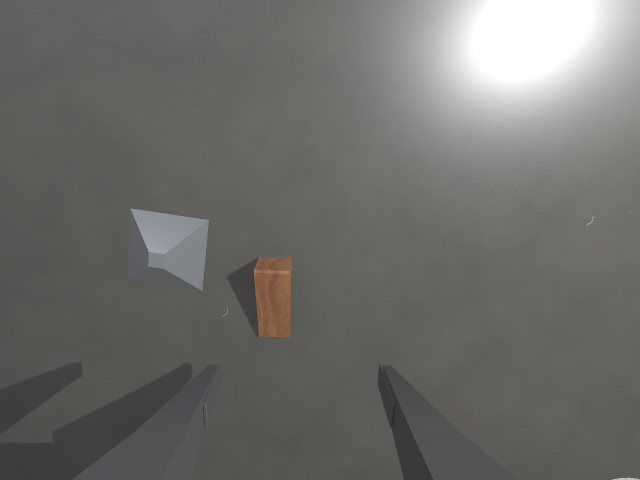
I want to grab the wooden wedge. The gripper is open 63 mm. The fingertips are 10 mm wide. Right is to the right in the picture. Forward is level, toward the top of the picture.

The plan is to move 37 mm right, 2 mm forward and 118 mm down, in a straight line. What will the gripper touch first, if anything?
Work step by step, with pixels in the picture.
Path of the gripper's tip: [300, 373] to [356, 271]
Height above the table: 143 mm to 25 mm
Nothing is in the way.
Answer: Nothing
